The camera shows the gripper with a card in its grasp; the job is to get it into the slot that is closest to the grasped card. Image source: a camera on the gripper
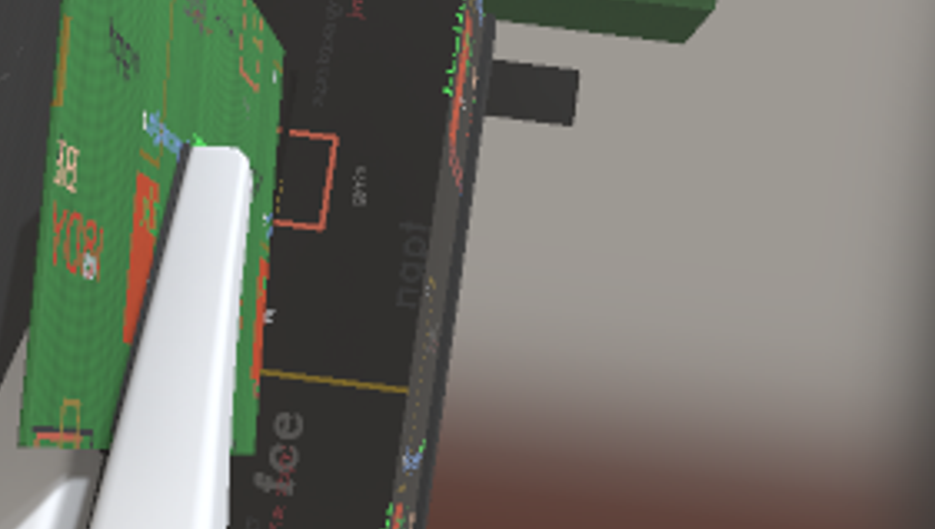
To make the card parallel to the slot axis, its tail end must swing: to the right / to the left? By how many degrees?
0°
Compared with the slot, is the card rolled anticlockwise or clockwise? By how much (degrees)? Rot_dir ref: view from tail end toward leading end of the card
5° anticlockwise
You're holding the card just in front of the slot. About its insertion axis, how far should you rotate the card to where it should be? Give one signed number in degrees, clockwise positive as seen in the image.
+5°
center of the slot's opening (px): (264, 256)
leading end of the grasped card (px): (266, 248)
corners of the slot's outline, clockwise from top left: (289, 76), (297, 77), (238, 442), (230, 441)
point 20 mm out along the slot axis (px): (235, 234)
